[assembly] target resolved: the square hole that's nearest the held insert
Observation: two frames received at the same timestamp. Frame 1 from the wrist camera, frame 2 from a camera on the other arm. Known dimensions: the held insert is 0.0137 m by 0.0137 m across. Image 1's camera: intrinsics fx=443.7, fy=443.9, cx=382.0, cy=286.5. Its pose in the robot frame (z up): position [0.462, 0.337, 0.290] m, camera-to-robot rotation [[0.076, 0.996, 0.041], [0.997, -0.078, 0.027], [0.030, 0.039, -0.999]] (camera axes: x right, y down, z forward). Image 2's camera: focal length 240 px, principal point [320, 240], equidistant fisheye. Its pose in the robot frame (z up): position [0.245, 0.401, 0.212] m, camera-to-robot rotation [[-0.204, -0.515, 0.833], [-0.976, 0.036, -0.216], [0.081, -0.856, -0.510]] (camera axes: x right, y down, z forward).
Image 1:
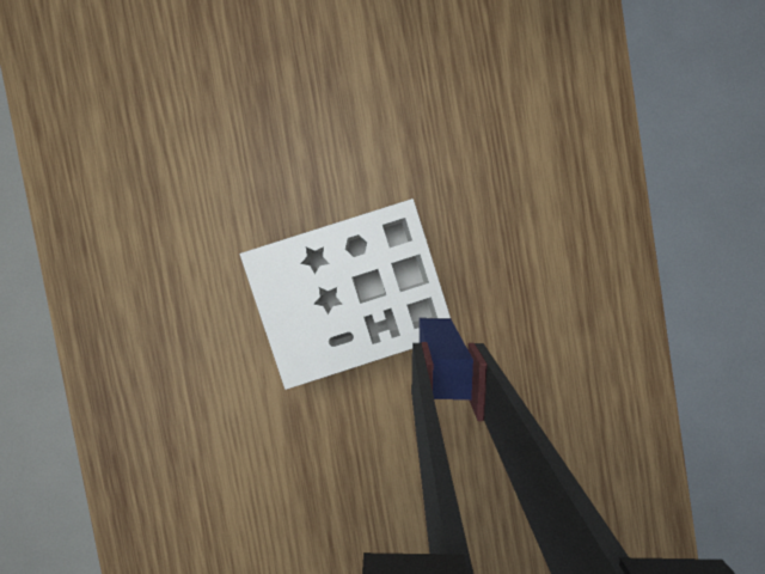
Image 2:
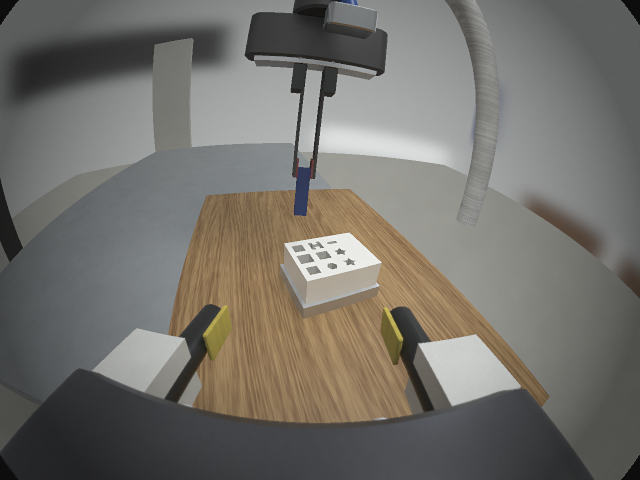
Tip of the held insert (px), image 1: [434, 333]
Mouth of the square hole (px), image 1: [422, 313]
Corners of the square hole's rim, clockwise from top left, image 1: [406, 304], [431, 296], [438, 321], [414, 329]
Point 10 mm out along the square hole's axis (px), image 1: [425, 314]
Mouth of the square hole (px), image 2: [298, 248]
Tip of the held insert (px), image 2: [299, 213]
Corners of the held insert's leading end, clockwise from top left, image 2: [293, 211], [305, 212], [306, 216], [294, 215]
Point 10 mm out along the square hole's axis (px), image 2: [298, 241]
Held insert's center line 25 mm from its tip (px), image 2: [301, 192]
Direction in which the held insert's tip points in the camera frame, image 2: [-0.11, 0.92, 0.38]
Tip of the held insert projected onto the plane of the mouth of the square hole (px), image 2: [298, 246]
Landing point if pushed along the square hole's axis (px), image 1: [422, 321]

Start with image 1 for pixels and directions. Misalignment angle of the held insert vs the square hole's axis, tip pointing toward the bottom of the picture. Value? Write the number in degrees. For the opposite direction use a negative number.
-8

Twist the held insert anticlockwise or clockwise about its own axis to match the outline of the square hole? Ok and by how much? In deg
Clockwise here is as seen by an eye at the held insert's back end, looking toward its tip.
18 degrees anticlockwise

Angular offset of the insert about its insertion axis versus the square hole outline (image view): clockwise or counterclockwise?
clockwise

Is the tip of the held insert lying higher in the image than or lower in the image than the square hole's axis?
Lower

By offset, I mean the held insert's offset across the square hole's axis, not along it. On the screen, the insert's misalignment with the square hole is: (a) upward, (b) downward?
(b) downward

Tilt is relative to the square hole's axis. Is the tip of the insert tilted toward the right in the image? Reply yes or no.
yes

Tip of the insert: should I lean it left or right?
Left.
